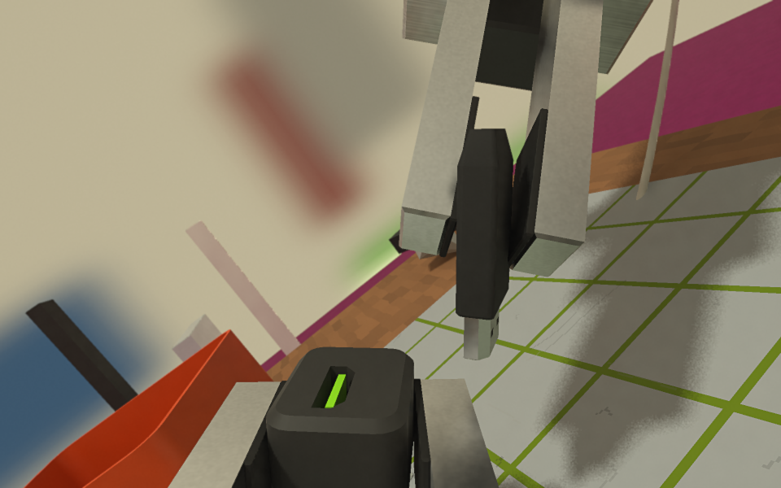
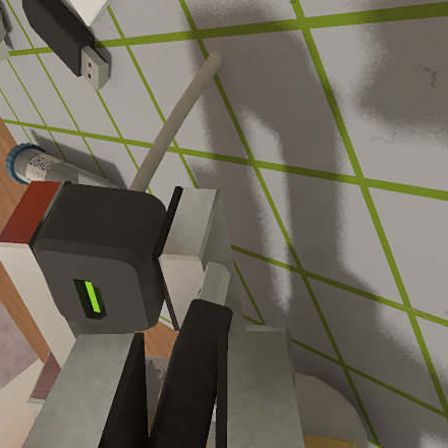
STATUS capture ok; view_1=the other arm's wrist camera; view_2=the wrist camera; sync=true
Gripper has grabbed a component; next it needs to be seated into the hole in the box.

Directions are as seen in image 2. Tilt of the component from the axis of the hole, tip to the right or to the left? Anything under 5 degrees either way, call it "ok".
ok
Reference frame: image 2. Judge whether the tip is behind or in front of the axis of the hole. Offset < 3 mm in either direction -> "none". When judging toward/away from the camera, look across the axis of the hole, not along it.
In front
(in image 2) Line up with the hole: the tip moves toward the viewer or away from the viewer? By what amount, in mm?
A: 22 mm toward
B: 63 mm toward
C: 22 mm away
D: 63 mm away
C
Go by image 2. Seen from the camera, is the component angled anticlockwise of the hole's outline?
No
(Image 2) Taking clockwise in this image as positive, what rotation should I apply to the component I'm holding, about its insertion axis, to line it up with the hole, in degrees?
-16°
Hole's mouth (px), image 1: [335, 385]
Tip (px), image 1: [482, 345]
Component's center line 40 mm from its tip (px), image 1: [488, 139]
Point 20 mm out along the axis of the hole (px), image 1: [330, 275]
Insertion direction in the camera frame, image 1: [0.01, 0.97, 0.22]
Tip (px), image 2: [212, 283]
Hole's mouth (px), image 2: [91, 300]
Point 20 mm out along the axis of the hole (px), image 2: [54, 394]
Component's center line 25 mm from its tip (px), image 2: [180, 420]
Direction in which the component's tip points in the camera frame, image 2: [0.18, -0.68, 0.71]
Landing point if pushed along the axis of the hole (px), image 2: [214, 277]
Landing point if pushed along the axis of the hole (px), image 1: [482, 352]
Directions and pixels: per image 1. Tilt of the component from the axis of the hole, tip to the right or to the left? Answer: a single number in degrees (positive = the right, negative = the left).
0
